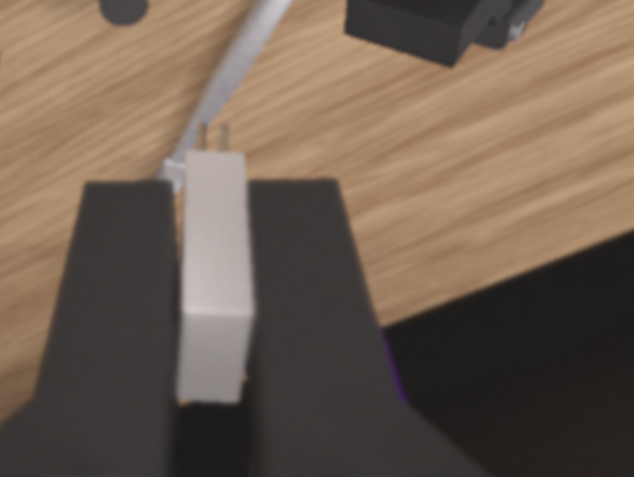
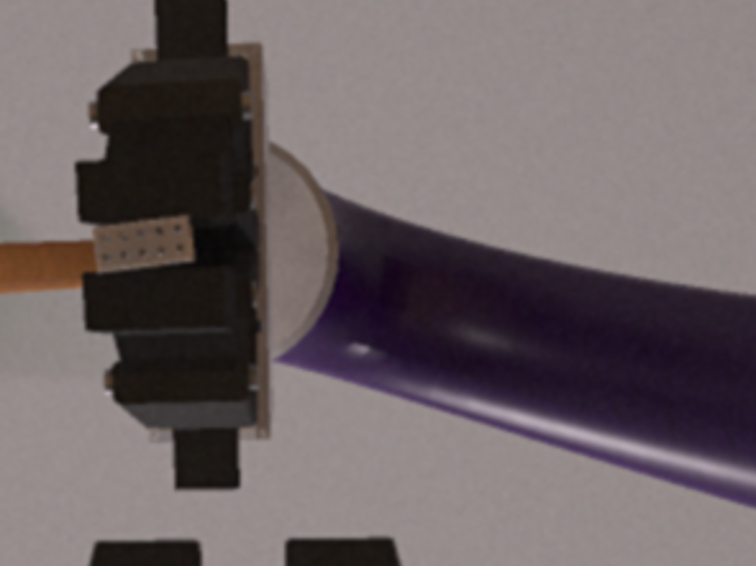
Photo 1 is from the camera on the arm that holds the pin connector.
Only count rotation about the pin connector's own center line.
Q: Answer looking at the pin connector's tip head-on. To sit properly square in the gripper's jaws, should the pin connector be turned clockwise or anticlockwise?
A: clockwise
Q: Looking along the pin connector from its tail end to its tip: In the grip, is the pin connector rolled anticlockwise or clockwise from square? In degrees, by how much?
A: clockwise, 4.8°
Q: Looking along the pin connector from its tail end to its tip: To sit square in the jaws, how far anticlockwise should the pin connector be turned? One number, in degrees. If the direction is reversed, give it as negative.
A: 4.8
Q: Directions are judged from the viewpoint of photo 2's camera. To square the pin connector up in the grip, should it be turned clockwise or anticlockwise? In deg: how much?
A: clockwise, 4.8°
